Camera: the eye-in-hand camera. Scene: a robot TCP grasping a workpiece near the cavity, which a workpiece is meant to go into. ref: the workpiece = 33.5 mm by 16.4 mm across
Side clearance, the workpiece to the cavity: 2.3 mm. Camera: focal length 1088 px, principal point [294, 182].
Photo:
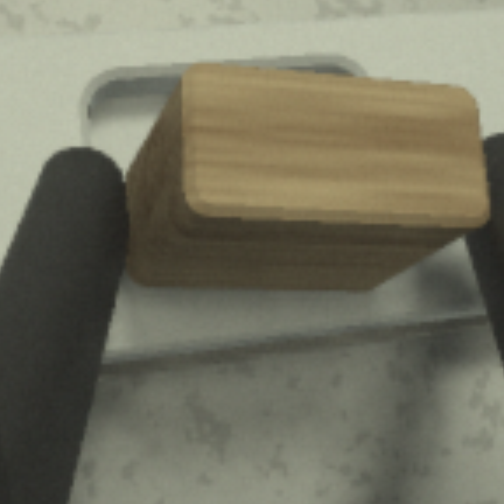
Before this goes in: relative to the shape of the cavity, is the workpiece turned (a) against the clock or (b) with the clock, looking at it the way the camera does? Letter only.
b
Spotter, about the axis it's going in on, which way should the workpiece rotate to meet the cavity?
Counterclockwise
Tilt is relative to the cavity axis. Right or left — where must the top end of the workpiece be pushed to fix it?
It must be pushed to the left.
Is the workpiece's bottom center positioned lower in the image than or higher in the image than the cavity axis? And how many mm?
12.2 mm lower
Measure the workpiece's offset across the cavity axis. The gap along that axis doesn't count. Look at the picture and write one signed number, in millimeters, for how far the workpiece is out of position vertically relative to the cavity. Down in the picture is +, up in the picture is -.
+12.2 mm
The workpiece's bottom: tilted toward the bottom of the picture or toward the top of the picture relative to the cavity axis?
Down
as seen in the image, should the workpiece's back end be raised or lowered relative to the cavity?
it should be lowered.
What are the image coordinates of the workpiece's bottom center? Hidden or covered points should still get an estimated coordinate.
[253, 229]
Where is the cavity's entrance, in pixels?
[237, 143]
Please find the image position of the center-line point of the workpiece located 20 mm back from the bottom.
[306, 179]
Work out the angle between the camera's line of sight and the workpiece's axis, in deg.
24
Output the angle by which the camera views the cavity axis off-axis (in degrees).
19
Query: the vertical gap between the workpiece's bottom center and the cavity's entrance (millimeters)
2.6
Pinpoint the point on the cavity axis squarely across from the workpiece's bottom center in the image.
[240, 137]
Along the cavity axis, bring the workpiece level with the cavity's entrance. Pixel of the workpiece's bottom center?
[250, 233]
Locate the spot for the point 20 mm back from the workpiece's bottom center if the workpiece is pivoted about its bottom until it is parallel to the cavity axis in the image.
[285, 192]
